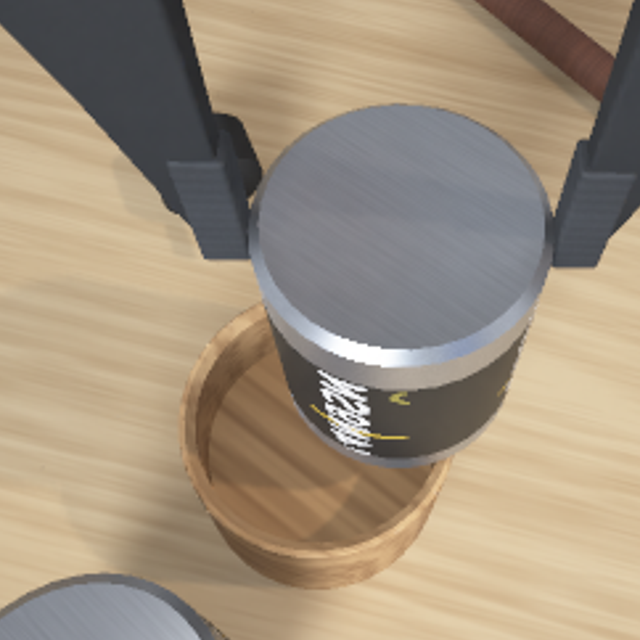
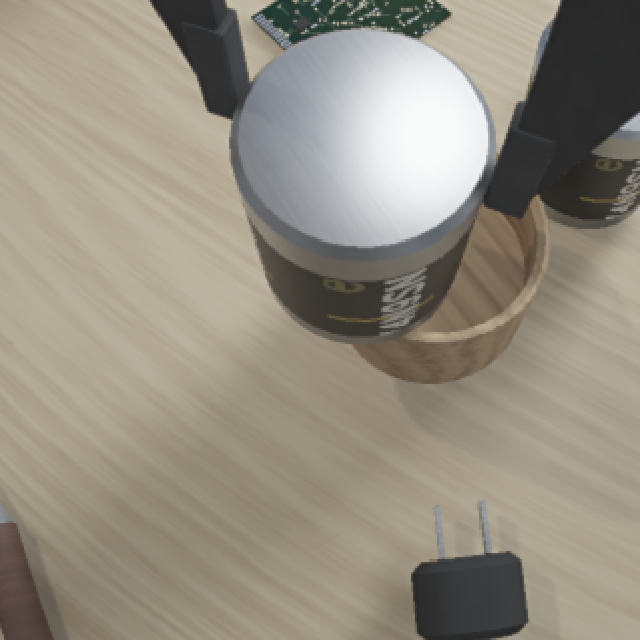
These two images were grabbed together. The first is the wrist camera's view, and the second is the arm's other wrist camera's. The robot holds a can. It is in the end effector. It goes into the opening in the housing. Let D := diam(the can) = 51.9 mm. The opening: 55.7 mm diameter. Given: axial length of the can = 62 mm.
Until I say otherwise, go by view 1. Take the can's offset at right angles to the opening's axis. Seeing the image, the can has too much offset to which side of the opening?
The right

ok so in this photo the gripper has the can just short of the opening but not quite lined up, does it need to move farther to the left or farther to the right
farther to the left

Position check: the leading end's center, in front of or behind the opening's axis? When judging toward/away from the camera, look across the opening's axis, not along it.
Behind

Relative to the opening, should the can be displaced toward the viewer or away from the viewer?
Toward the viewer

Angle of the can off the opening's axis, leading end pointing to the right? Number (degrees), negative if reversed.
3

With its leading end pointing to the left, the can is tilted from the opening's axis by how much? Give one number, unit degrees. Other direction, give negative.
-3
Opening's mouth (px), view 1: x=321, y=411
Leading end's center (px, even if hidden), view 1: x=399, y=358
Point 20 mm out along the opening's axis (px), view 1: x=320, y=379
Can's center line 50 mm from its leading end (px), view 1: x=401, y=253
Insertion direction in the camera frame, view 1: [-0.10, 0.49, 0.86]
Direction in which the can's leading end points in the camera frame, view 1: [-0.04, 0.50, 0.87]
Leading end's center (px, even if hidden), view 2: x=360, y=251
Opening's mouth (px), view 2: x=436, y=232
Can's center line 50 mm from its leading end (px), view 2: x=362, y=160
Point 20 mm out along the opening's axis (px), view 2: x=440, y=198
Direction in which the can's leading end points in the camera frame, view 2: [-0.04, 0.50, 0.87]
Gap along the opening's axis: 1.5 mm
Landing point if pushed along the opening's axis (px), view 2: x=360, y=253
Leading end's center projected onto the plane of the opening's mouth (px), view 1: x=399, y=360

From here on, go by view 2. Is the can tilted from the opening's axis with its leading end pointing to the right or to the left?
Left

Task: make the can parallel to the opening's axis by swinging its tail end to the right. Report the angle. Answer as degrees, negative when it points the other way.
-3
